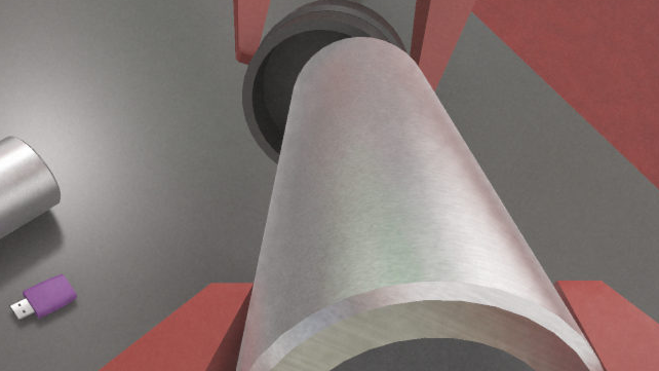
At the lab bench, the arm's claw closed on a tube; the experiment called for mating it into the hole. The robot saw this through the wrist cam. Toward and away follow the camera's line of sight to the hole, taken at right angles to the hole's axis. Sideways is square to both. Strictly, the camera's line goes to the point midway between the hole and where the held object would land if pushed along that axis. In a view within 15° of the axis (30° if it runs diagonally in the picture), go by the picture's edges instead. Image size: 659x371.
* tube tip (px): [361, 108]
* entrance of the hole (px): [324, 104]
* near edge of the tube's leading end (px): [385, 41]
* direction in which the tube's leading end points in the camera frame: [-0.09, -0.43, 0.90]
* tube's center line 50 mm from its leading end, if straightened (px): [345, 176]
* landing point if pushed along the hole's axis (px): [362, 104]
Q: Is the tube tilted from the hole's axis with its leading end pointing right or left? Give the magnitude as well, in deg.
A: left, 6°
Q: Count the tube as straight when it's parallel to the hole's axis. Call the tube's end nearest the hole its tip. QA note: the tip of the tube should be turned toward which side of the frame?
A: Right
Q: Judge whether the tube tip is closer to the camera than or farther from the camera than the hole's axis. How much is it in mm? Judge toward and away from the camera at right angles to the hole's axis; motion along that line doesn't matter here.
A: closer, 3.7 mm
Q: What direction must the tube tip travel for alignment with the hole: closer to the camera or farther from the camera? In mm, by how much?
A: farther, 3.7 mm
